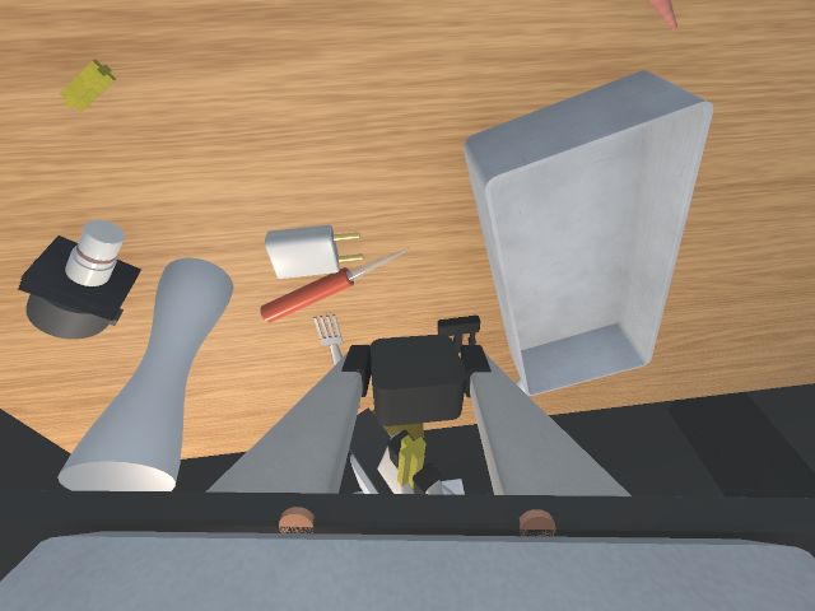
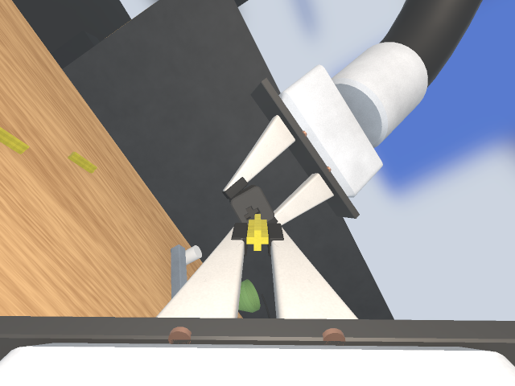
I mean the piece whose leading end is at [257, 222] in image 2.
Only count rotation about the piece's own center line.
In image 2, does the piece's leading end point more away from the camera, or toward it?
away
